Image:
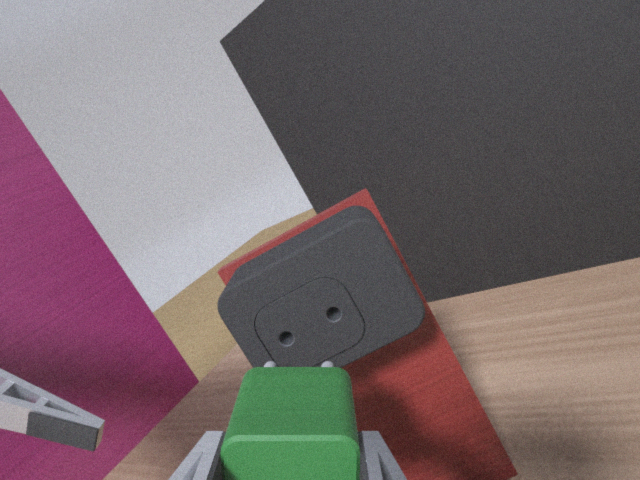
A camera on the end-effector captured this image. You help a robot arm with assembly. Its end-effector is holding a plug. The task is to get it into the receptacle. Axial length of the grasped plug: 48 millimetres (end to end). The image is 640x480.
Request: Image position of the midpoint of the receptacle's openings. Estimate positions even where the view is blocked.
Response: [309, 326]

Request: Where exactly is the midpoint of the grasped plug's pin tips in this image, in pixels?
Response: [299, 366]

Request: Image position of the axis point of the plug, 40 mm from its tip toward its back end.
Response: [292, 446]

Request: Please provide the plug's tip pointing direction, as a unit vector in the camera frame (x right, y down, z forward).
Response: [0.00, -0.23, 0.97]

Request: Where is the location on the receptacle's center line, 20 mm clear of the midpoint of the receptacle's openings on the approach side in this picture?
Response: [308, 353]

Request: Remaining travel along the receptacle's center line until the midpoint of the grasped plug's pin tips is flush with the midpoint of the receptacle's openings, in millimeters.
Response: 10.0 mm

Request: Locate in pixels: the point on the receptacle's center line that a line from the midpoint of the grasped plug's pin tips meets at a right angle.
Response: [309, 339]

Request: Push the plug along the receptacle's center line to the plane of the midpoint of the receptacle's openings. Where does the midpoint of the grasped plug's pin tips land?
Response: [300, 352]

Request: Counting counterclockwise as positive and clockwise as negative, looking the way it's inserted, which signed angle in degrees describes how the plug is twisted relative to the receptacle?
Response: -29°

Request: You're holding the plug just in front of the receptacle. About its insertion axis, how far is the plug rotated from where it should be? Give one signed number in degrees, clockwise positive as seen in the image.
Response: +29°

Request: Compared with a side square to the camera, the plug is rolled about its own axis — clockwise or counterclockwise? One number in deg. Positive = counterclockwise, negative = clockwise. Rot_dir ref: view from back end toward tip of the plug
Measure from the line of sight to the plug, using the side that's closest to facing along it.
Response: 5

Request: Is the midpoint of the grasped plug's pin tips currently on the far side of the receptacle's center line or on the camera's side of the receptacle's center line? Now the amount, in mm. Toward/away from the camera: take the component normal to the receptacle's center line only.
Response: Far side, 10.1 mm

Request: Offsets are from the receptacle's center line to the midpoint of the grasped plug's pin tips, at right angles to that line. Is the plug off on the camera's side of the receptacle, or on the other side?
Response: the other side

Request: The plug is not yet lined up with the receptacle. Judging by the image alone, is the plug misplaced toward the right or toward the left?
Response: Toward the left

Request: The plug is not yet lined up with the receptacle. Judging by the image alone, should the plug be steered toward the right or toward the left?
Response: Toward the right

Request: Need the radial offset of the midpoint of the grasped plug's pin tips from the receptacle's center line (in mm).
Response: 10.4 mm
